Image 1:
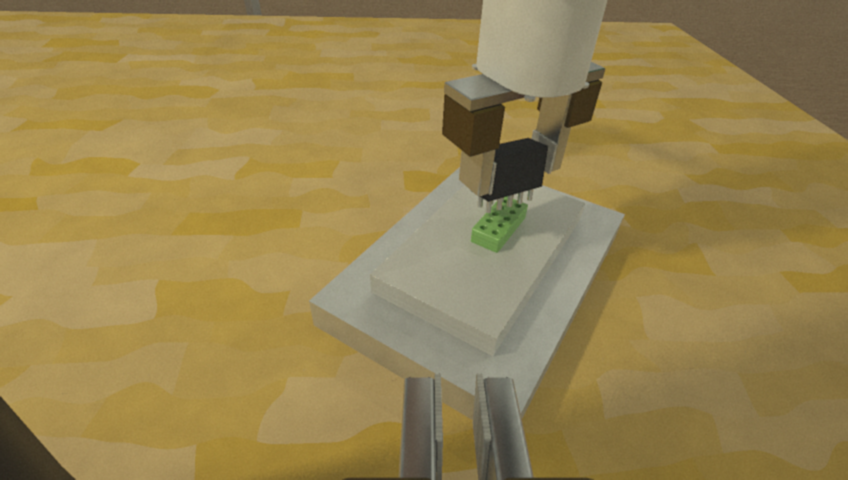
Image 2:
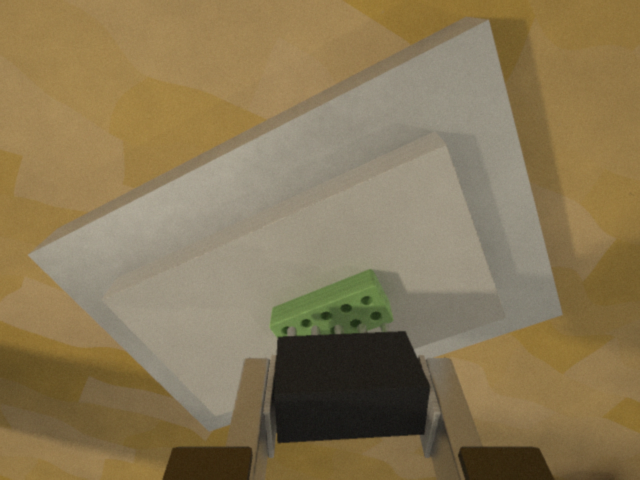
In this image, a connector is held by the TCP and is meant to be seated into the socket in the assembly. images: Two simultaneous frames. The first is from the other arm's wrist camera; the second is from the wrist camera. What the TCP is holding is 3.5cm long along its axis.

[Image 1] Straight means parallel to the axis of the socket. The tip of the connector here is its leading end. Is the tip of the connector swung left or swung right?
It's swung right.

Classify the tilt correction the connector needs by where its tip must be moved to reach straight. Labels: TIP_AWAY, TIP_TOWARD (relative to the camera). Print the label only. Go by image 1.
TIP_AWAY

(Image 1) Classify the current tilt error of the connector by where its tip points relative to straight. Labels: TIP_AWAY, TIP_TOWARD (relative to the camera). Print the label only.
TIP_TOWARD

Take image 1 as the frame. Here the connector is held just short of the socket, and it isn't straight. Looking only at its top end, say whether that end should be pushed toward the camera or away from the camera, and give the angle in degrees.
Toward the camera, 9°

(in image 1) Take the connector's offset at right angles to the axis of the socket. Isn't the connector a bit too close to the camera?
No

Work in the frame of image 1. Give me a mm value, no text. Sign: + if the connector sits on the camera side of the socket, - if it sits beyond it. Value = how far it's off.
-2.4

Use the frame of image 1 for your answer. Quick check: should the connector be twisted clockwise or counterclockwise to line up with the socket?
counterclockwise

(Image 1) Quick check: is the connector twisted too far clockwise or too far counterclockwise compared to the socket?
clockwise

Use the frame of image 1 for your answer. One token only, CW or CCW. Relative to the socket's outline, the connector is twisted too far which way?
CW

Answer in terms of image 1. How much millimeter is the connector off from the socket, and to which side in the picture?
1.0 mm to the right

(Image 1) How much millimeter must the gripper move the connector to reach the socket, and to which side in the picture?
1.0 mm to the left
